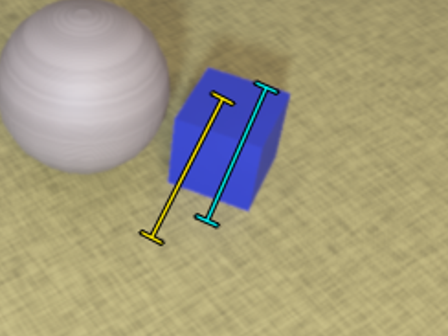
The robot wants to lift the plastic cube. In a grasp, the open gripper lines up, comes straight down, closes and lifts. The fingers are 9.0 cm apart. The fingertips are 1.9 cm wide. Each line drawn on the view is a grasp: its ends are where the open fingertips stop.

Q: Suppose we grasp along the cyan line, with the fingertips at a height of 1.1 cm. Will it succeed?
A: Yes.
